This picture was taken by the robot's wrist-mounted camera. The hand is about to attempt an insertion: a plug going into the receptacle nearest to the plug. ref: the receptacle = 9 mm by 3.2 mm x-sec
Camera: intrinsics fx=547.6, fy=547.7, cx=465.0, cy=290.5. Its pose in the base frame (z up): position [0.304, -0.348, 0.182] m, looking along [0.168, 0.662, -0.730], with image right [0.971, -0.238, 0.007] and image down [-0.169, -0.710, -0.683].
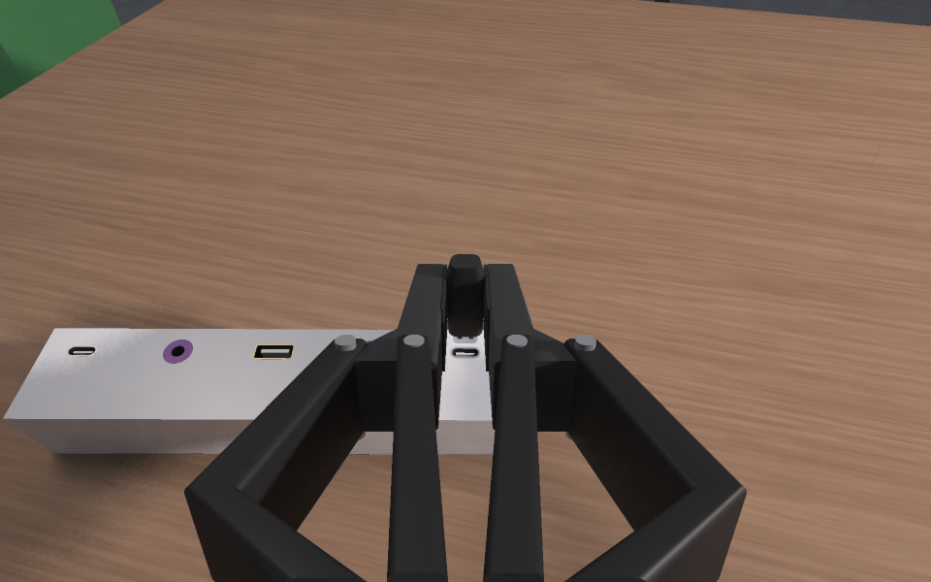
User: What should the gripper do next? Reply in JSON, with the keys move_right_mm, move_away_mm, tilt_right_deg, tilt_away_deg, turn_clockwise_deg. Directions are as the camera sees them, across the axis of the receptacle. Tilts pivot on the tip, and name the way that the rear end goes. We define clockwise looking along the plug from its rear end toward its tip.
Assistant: {"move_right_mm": 0.0, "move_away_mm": -0.4, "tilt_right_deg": 0, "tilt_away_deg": 0, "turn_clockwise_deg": 0}

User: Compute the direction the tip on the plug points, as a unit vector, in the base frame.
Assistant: [0.03, 0.07, -1.00]

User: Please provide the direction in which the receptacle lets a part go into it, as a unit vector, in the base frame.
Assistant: [0.02, 0.07, -1.00]

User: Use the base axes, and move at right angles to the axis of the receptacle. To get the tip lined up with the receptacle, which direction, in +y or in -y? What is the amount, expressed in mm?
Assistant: -y, 0.3 mm
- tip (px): (465, 340)
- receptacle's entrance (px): (465, 352)
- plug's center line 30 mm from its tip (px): (465, 283)
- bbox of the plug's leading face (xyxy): [453, 337, 477, 343]
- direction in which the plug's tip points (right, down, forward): [0.00, 0.63, 0.78]
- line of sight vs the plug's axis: 34 deg
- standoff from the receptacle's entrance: 6.9 mm
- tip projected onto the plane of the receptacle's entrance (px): (465, 351)
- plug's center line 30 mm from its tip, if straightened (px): (466, 283)
